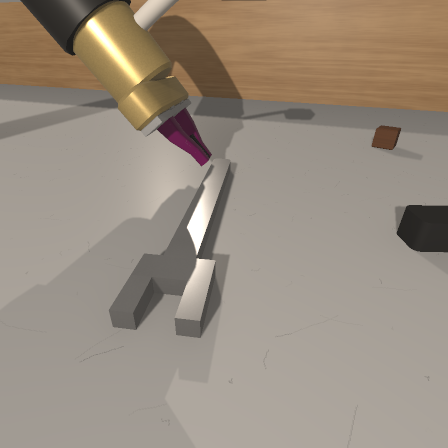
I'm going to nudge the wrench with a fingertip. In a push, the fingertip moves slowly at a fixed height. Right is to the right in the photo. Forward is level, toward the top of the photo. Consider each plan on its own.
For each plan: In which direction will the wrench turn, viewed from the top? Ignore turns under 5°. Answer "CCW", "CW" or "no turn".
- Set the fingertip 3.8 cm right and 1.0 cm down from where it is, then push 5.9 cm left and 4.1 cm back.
CCW
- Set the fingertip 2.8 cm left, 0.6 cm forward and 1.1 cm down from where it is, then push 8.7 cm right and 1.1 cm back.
CW
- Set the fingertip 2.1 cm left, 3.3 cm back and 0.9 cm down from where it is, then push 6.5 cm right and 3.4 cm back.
CW
